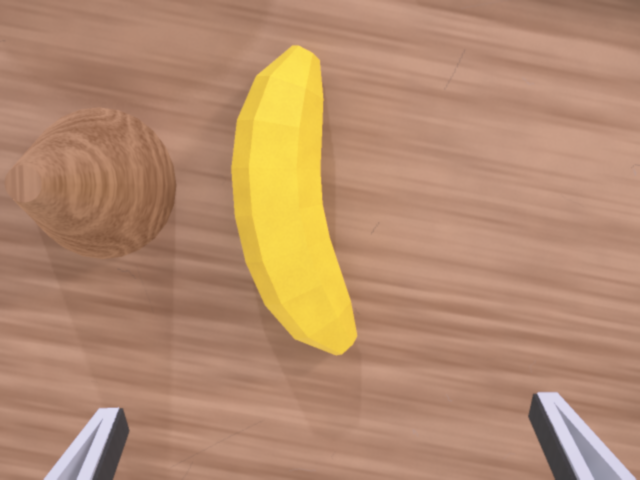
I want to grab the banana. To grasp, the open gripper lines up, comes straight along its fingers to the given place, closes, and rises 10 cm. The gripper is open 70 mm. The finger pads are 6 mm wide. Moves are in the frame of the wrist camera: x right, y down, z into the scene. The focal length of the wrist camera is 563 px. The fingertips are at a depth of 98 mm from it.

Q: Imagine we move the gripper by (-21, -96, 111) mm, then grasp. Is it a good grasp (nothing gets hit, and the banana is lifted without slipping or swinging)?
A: No
